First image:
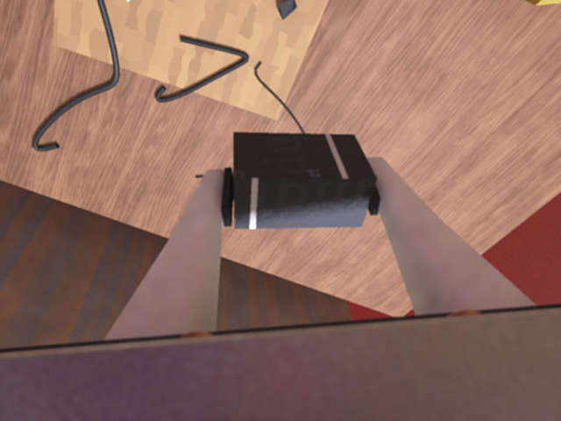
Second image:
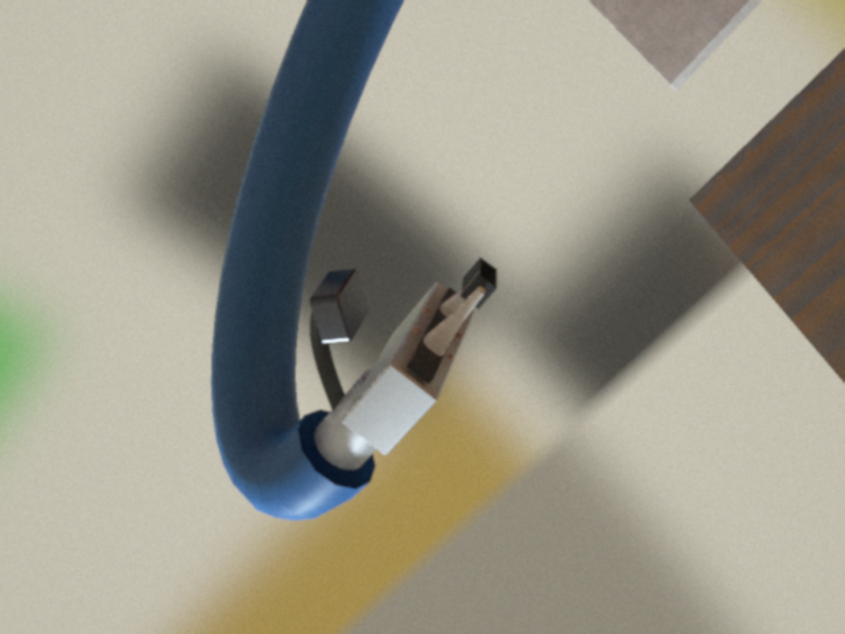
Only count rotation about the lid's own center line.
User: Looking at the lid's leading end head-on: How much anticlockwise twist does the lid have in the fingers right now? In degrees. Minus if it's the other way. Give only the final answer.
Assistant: 7.8
